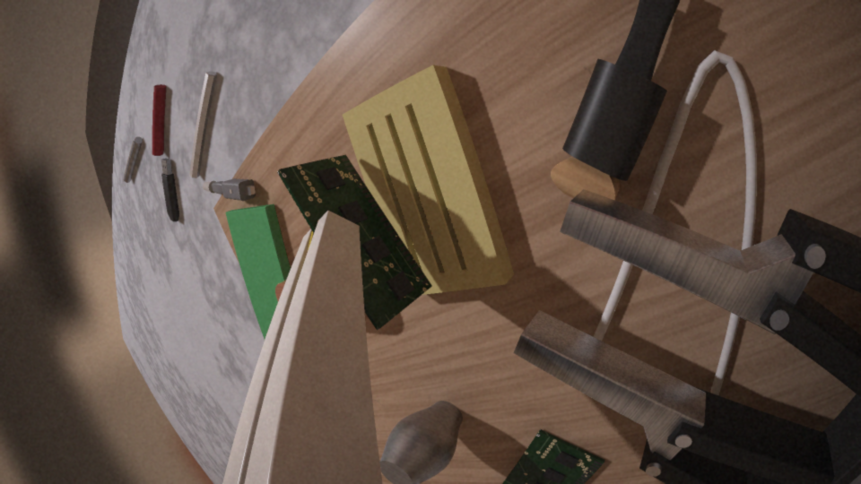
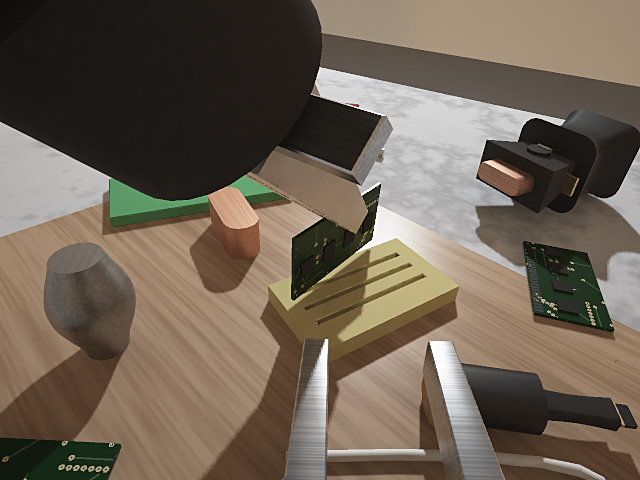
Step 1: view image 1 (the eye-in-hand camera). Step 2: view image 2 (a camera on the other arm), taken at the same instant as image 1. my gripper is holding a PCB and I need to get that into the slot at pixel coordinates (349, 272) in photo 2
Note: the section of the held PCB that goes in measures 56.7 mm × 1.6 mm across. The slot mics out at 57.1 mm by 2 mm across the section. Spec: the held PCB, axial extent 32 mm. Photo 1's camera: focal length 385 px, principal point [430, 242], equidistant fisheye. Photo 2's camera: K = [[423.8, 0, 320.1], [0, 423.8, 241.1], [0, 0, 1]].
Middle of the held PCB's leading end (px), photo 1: [386, 219]
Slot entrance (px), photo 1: [395, 201]
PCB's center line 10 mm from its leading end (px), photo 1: [369, 227]
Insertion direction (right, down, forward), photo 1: [0.52, -0.31, 0.79]
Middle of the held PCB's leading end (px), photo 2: [335, 266]
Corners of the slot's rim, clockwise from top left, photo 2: [294, 292], [395, 253], [398, 255], [296, 295]
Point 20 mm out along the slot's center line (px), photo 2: [353, 236]
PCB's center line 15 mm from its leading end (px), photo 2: [338, 240]
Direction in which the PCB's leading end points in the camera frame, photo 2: [-0.05, 0.79, 0.61]
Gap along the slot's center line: 3 mm
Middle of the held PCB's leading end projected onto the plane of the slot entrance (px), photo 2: [335, 271]
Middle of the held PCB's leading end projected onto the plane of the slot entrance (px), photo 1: [391, 217]
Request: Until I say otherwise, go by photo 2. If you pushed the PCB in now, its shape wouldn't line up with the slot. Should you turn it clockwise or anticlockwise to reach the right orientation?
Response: Turn it clockwise.
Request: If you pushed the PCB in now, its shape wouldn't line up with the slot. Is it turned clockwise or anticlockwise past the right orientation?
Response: It's turned anticlockwise past it.
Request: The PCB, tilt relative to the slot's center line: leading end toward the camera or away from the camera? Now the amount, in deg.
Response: Away, 2°
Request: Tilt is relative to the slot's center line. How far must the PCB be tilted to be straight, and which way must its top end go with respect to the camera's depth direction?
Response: 2 degrees, top end away from the camera
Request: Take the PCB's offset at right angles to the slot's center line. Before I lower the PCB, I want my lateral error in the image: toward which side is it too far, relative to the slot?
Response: The left.
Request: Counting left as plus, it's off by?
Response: 7 mm
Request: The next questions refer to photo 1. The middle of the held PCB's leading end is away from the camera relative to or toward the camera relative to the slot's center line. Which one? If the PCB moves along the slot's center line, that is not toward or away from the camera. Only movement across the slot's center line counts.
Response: Away
